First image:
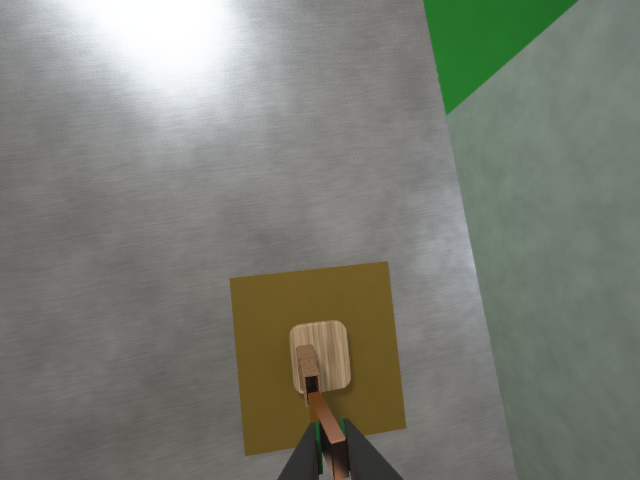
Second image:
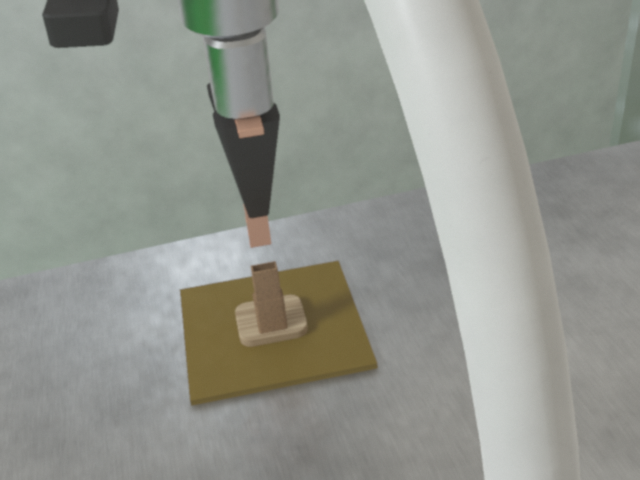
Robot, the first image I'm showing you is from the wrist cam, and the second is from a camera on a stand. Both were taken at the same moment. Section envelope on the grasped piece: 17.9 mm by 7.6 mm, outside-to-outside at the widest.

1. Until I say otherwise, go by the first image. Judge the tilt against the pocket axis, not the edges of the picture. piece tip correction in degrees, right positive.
6

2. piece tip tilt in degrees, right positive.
-6

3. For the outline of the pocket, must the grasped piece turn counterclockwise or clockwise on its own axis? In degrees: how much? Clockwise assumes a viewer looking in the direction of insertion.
0°

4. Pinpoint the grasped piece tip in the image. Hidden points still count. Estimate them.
(314, 406)

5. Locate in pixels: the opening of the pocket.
(312, 390)

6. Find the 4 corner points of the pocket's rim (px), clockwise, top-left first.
(305, 377), (317, 375), (320, 402), (307, 404)

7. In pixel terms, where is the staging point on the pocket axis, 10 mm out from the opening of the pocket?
(313, 396)

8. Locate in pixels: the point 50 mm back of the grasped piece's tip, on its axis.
(336, 453)

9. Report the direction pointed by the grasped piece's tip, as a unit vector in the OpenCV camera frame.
[-0.23, 0.06, 0.97]

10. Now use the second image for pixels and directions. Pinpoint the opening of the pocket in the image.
(264, 266)

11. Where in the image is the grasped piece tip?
(260, 244)

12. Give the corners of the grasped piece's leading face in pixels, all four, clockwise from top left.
(250, 244), (269, 241), (270, 244), (251, 248)

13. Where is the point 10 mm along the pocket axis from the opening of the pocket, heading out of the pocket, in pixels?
(262, 257)

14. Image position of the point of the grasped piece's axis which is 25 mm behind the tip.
(256, 218)

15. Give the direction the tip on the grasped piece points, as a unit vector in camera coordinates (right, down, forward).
[0.09, 0.87, 0.48]

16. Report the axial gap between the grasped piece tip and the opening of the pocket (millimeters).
25 mm

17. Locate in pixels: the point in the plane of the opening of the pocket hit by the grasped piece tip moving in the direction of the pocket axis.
(263, 267)

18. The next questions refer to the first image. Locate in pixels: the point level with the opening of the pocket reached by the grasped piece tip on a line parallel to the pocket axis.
(311, 390)

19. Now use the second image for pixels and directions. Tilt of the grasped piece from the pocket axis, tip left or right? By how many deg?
0°
